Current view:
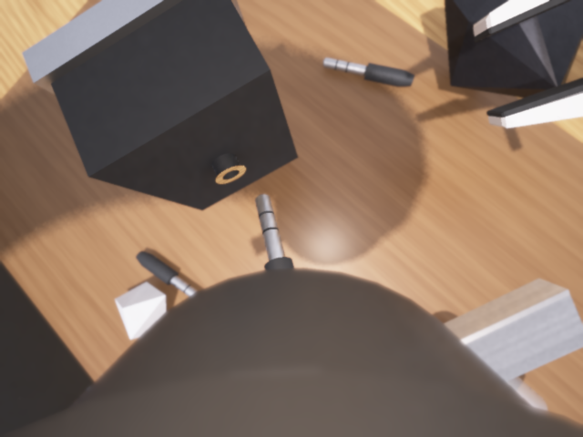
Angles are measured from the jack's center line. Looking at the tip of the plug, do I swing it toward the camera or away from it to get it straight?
Toward
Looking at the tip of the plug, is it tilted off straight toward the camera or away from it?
Away
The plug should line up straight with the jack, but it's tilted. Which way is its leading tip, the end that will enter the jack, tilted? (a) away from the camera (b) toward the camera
a
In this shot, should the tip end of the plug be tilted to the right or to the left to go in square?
It should be tilted to the left.
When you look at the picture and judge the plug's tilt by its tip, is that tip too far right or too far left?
The tip is too far right.
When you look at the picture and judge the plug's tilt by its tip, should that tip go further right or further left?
The tip should go further left.
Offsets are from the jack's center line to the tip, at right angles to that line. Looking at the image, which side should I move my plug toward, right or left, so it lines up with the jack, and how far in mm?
Left, 6.9 mm
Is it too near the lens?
No
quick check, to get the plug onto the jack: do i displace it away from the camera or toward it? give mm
toward the camera, 9.1 mm
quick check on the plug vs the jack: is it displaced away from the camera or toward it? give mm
away from the camera, 9.1 mm
